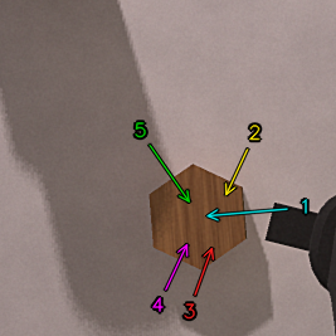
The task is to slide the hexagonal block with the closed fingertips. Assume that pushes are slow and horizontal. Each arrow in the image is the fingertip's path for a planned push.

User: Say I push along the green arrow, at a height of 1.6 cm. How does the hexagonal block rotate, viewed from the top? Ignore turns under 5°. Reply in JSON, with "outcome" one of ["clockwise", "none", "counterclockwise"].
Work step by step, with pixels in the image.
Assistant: The push goes from (149, 145) to (188, 201).
In the image, it goes mostly down.
The center of mass is at (198, 216).
The push's line passes through the center of mass.
Pushing down, through the center of mass, slides it with almost no turn.
Answer: {"outcome": "none"}
